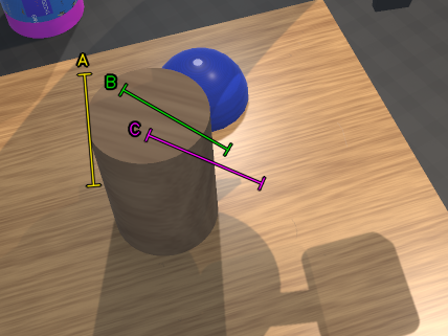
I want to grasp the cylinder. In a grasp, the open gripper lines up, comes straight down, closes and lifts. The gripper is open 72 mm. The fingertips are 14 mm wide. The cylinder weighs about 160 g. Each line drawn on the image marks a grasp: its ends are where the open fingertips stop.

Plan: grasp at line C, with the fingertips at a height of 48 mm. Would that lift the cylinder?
No.
